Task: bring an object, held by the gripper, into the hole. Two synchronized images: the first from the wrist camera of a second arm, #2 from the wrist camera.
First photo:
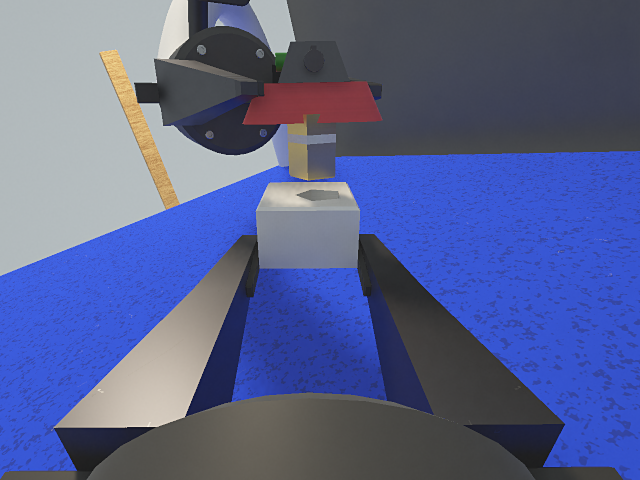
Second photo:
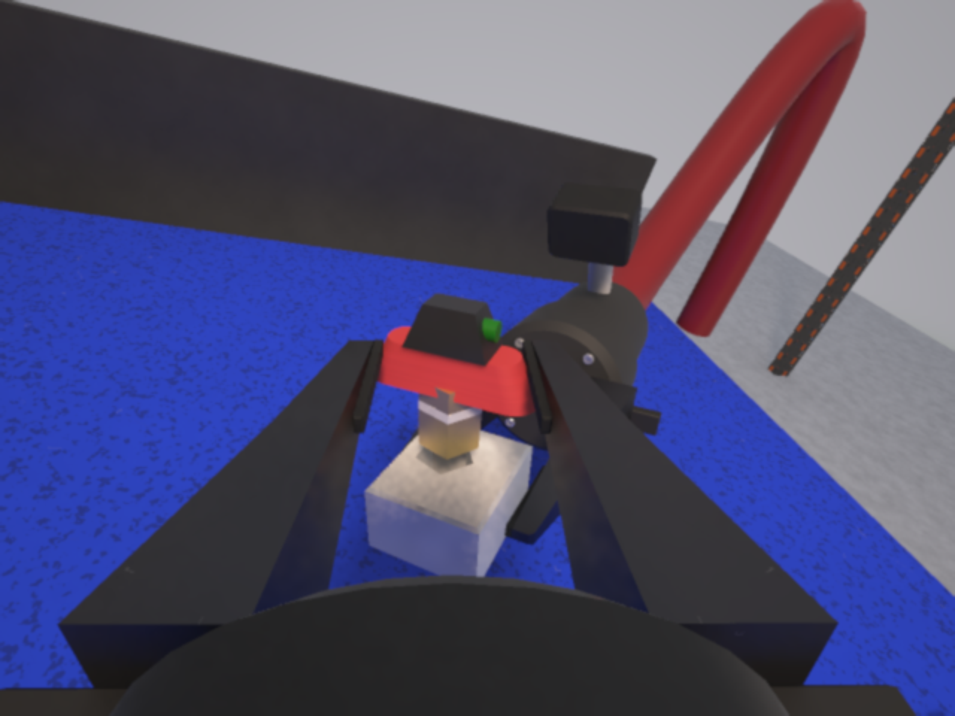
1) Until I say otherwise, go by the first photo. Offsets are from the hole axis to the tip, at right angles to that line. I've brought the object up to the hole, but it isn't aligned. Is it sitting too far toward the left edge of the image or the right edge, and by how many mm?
The left edge, 2 mm

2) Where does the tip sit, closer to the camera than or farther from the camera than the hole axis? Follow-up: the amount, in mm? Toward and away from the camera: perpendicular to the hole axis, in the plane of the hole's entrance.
farther, 2 mm

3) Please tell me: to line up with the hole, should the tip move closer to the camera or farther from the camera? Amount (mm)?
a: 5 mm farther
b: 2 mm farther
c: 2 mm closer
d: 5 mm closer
c

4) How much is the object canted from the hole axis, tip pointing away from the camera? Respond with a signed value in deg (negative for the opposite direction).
1
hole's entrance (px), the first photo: [319, 194]
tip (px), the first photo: [313, 175]
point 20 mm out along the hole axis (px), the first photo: [319, 143]
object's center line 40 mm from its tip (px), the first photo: [312, 61]
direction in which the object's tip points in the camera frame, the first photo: [0.02, 0.92, 0.39]
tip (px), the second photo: [449, 440]
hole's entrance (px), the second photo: [445, 454]
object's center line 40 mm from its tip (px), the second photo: [454, 323]
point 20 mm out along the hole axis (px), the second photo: [446, 402]
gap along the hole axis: 7 mm
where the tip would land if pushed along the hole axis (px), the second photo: [449, 459]
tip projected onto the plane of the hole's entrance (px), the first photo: [313, 193]

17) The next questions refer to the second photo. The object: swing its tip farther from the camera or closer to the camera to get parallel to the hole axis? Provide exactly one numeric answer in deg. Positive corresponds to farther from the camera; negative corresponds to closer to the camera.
0
